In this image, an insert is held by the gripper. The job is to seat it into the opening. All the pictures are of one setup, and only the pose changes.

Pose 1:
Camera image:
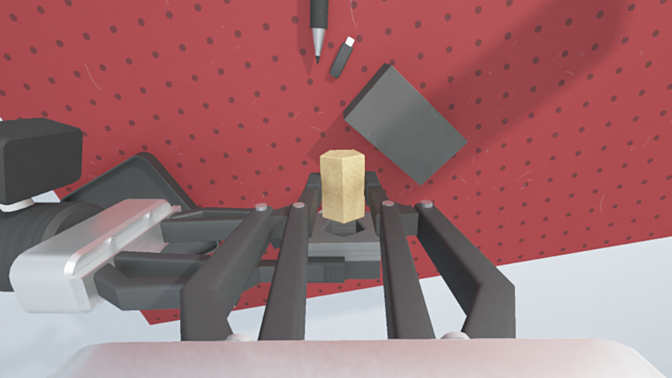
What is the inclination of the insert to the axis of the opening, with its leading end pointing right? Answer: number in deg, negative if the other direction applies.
0
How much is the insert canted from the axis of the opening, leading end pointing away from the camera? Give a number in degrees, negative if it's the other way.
0
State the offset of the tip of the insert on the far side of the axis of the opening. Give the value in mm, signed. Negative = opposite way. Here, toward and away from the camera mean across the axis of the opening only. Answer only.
0.0
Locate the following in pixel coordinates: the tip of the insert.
(343, 214)
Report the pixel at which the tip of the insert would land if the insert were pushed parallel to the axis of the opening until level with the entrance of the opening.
(343, 225)

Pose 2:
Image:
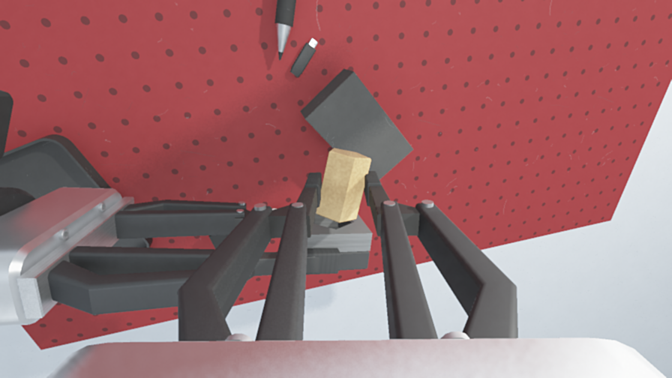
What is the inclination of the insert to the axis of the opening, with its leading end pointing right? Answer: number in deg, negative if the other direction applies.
-7
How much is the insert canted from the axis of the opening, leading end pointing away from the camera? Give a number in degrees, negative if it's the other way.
-2
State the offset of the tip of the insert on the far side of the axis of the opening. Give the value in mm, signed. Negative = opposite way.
-6.3
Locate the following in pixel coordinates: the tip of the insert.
(334, 214)
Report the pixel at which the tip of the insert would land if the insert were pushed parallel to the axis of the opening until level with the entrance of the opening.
(334, 223)

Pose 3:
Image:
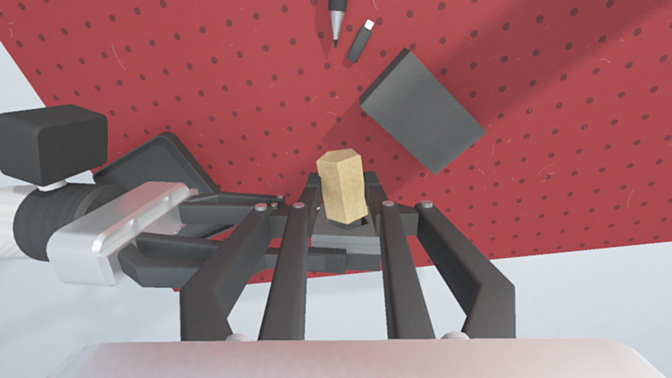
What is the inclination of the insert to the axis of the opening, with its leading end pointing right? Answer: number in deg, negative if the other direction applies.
+8
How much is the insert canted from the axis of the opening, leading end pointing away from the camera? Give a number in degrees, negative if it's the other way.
+2
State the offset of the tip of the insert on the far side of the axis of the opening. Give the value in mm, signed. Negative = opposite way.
-4.3
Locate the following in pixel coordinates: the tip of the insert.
(347, 213)
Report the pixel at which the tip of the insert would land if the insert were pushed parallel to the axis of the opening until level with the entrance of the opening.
(347, 221)

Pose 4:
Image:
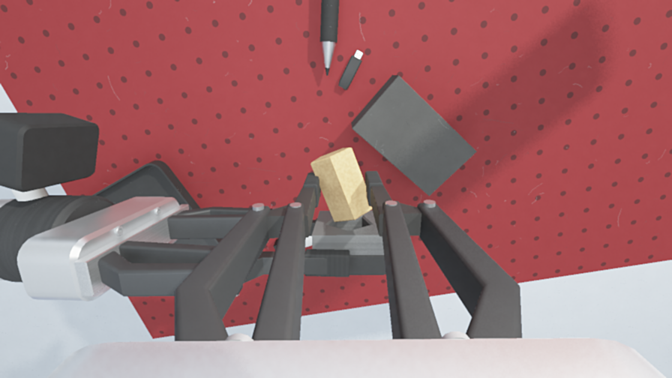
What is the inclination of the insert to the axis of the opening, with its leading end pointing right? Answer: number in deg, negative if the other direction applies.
+20
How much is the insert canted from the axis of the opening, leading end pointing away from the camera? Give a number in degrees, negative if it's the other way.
-1
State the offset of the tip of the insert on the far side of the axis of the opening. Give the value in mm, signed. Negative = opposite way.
-1.2
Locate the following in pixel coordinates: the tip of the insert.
(354, 213)
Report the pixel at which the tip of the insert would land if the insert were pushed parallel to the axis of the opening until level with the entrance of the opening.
(354, 222)

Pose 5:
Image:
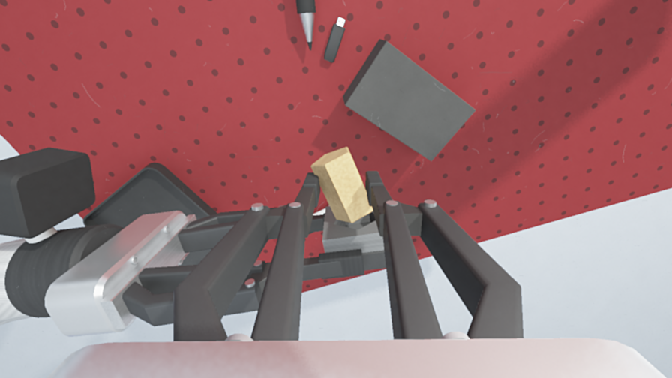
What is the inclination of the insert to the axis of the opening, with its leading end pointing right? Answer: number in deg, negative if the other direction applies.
+14
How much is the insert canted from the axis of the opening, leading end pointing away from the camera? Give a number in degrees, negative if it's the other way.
-1
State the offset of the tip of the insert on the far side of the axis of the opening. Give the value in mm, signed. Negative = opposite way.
+0.5
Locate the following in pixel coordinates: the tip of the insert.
(356, 212)
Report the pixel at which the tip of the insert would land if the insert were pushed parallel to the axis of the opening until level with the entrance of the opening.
(357, 216)

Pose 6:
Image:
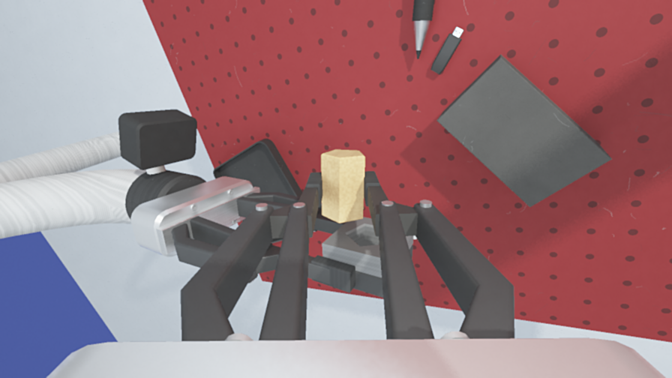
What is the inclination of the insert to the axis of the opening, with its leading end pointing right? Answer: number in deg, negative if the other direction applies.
-2
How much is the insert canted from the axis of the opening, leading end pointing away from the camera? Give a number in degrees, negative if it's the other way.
-1
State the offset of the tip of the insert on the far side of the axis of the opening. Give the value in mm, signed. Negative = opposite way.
+9.1
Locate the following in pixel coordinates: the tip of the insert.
(343, 215)
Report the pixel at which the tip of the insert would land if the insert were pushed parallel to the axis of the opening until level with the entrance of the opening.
(343, 227)

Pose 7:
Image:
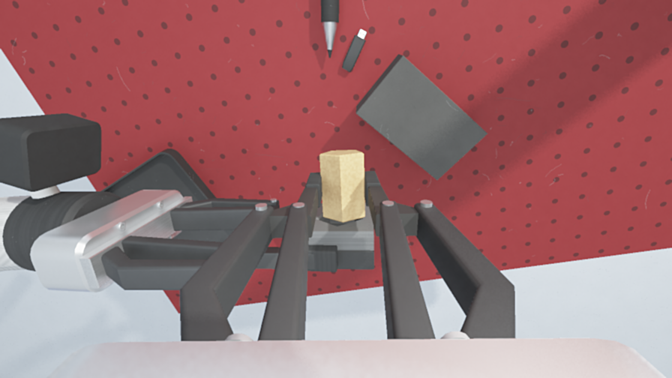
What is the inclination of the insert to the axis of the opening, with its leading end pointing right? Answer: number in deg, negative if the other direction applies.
-1
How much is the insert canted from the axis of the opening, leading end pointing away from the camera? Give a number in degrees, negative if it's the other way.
-4
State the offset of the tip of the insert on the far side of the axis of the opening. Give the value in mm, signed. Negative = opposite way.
-2.0
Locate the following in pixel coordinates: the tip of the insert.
(344, 215)
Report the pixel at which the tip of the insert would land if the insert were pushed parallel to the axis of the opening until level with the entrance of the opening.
(344, 216)

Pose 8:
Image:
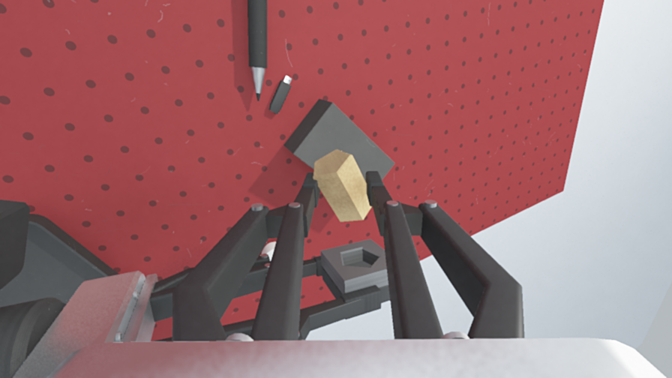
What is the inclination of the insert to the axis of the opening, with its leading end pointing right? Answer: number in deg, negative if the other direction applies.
+21
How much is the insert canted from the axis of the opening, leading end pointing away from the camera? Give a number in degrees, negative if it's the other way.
+23
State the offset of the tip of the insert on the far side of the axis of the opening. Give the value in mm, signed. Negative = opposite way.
-3.7
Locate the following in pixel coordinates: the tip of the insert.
(355, 208)
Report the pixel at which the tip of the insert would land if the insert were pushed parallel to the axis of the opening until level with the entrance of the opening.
(357, 260)
